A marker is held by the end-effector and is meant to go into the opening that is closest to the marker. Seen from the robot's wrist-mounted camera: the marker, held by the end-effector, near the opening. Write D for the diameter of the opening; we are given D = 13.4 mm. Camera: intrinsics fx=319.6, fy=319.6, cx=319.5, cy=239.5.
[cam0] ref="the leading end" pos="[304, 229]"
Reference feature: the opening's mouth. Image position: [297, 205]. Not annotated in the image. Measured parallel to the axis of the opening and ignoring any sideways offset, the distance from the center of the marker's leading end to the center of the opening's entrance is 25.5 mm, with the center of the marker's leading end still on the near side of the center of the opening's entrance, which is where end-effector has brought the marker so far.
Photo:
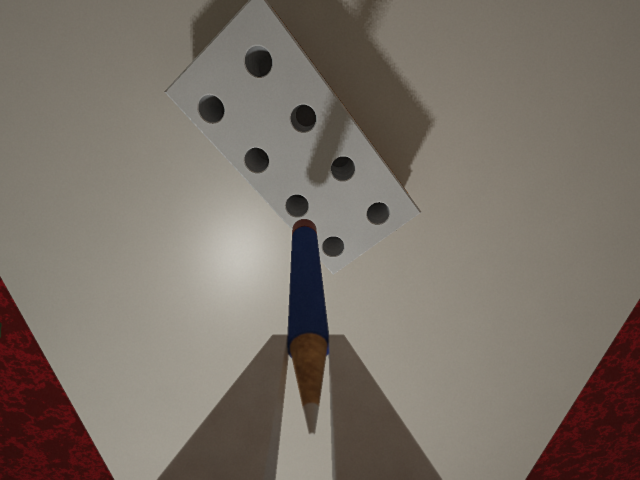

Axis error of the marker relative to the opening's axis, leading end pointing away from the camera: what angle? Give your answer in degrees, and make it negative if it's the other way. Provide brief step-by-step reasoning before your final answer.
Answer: If it were straight, the marker would be seen about 22° from end-on
It's seen about 24° from end-on
Its rear end leans 24 - 22 = 2° away from the camera, so its leading end points toward the camera
Answer: -2

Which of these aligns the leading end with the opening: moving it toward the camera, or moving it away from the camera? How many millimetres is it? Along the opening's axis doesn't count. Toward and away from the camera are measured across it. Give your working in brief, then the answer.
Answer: Leading end at [304, 229], opening at [297, 205]
Gap along the axis ≈ 25.5 mm
Pushed straight in, it lands at [306, 213]
Its miss has a component of 5.7 px away from the camera
Scale that way ≈ 1.63 px/mm
Offset = 5.7 / 1.63 = 3.5 mm
Answer: toward, 3.5 mm

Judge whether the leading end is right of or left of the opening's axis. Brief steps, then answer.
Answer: Leading end at [304, 229], opening at [297, 205]
Gap along the axis ≈ 25.5 mm
Pushed straight in, it lands at [306, 213]
Its miss has a component of 10.3 px right
Scale that way ≈ 1.71 px/mm
Offset = 10.3 / 1.71 = 6.0 mm
Answer: right

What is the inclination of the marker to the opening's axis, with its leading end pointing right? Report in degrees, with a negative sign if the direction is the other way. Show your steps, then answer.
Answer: Leading end at [304, 229]
50 mm back along its center line: [306, 283]
If it were straight, that would be at [298, 278]
The difference has a component of 8.8 px right
At about 2.68 px/mm, that's 8.8 / 2.68 = 3.3 mm
Its rear end leans asin(3.3 / 50) = 4° that way, so its leading end points left
Answer: -4

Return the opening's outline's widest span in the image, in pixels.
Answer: 23 px

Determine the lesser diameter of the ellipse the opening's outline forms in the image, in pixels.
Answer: 22 px

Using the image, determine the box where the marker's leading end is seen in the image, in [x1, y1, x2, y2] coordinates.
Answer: [294, 219, 314, 238]

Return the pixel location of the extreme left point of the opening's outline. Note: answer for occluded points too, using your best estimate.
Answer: [285, 203]

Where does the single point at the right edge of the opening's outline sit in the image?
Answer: [308, 207]

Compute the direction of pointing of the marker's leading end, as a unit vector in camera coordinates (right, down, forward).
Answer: [-0.06, -0.44, 0.90]
